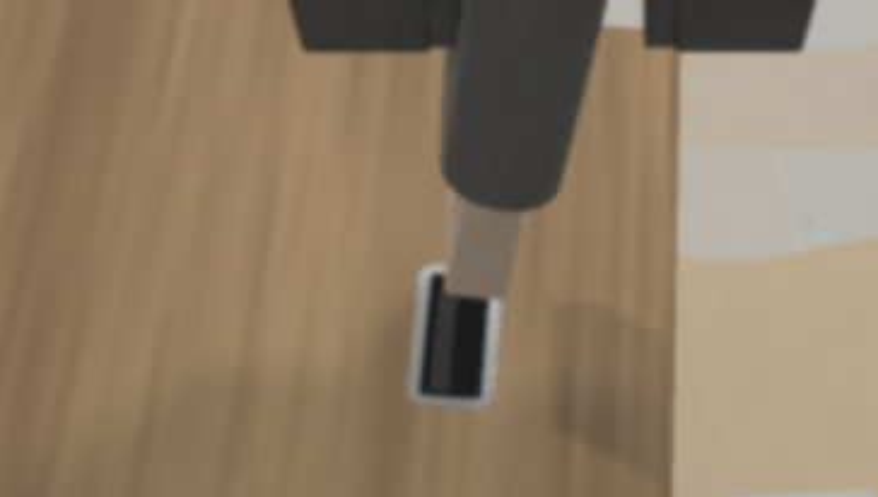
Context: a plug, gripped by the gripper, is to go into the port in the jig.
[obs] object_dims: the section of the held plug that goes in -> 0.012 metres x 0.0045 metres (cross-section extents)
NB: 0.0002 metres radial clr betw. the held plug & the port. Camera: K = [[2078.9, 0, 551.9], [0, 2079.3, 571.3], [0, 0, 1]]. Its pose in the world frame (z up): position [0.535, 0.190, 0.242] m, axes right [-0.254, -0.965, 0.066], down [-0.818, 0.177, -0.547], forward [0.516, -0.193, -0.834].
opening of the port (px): [455, 335]
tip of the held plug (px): [476, 239]
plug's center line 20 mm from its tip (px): [519, 35]
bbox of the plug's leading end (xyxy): [444, 177, 506, 303]
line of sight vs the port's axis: 40 degrees
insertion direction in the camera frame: [-0.07, 0.55, 0.83]
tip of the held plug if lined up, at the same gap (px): [458, 269]
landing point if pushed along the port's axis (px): [472, 305]
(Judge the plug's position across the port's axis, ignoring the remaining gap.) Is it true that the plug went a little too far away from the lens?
Yes
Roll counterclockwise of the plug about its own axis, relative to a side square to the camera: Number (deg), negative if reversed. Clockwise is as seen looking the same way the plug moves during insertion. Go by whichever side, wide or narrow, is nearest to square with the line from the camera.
8
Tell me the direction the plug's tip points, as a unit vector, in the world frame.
[0.01, 0.11, -0.99]
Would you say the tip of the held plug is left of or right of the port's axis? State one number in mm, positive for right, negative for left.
1.2
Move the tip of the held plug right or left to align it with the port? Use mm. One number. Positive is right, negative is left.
-1.2
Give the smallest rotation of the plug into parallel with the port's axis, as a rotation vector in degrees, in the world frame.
[-6, 1, 0]
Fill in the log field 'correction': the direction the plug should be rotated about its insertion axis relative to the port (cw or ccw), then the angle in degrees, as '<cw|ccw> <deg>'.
cw 3
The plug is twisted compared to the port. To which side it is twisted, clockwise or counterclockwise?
Counterclockwise
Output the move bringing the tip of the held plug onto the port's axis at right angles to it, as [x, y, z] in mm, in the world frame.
[-2.7, 2.0, 0.0]
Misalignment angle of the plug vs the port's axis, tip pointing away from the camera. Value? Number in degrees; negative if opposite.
-1
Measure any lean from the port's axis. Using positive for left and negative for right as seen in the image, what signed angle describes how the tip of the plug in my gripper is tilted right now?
6°
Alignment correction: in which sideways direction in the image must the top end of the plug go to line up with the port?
Left
